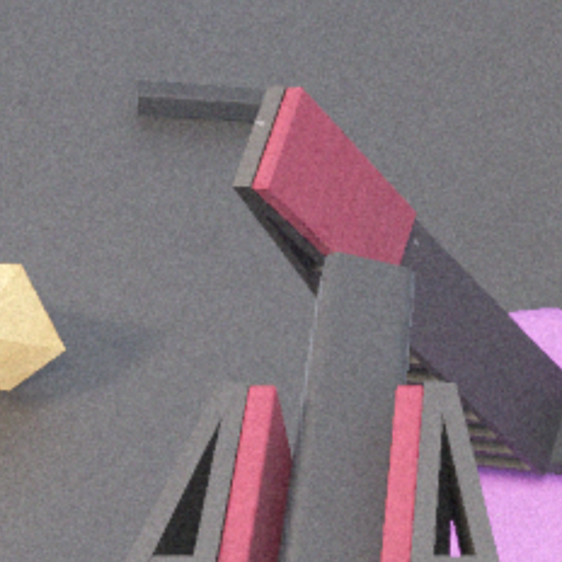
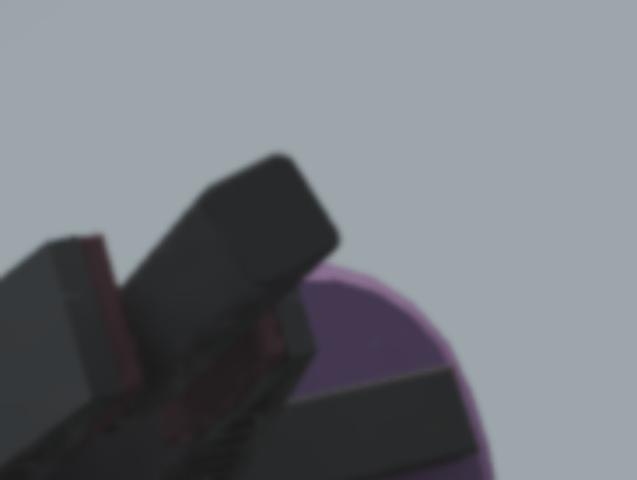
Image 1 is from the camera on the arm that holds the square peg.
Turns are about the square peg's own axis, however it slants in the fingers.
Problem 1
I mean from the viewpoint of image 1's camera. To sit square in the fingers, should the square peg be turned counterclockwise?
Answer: Yes

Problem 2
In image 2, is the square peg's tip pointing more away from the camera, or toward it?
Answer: Toward
